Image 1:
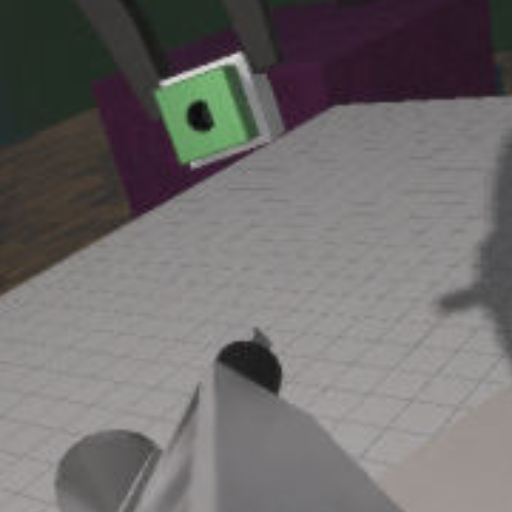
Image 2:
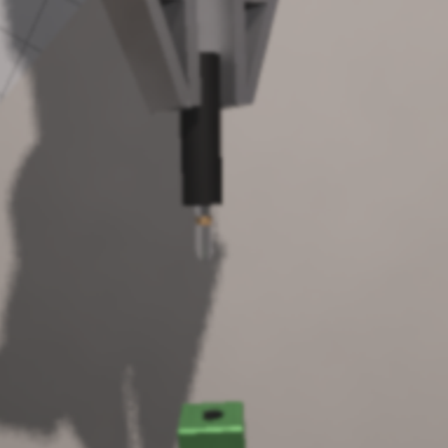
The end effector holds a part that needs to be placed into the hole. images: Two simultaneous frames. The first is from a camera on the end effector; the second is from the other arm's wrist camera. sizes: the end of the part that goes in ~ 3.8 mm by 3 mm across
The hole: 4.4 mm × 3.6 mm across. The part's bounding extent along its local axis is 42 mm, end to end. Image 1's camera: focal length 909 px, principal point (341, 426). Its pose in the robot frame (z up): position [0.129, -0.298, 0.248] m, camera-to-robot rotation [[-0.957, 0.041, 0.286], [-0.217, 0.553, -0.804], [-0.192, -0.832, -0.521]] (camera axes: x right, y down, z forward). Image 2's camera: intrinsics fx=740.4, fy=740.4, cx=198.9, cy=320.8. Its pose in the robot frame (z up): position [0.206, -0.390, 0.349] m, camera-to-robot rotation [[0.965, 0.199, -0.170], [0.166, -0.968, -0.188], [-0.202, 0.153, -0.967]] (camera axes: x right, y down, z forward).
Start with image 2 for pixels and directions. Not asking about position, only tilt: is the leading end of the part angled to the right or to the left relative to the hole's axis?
left
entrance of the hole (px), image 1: (201, 116)
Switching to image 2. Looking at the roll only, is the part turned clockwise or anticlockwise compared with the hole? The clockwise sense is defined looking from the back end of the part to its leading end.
anticlockwise
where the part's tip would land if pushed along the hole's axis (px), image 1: (276, 299)
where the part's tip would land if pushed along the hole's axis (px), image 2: (211, 354)
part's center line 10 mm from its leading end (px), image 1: (250, 365)
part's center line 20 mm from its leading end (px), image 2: (201, 165)
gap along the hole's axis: 22 mm
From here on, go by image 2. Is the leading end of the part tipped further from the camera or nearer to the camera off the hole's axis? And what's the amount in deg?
6 degrees nearer
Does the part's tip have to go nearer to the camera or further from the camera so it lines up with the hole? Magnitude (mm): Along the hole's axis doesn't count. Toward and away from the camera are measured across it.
31 mm nearer
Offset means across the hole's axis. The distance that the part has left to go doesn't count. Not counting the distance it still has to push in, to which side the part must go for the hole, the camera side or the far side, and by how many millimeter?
To the camera side, 31 mm.
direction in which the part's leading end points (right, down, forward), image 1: [0.05, -0.48, 0.88]
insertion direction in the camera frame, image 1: [0.04, -0.38, 0.93]
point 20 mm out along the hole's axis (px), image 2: (202, 312)
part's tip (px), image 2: (204, 260)
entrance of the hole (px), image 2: (211, 414)
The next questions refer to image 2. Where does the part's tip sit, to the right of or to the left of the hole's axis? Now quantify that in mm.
1 mm right
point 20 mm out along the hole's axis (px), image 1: (174, 125)
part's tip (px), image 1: (260, 336)
